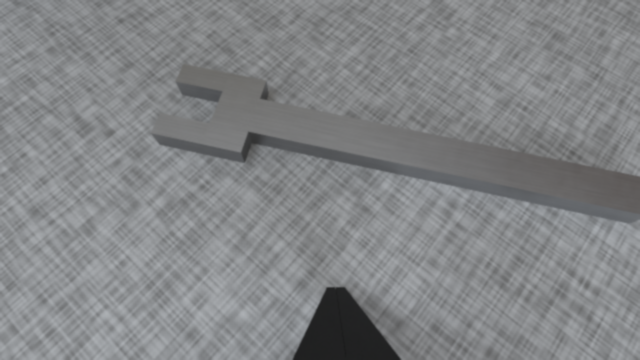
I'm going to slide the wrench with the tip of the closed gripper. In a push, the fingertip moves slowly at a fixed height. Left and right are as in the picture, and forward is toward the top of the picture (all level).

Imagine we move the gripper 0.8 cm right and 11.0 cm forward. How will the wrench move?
It slides, and turns clockwise by about 20° (seen from above).
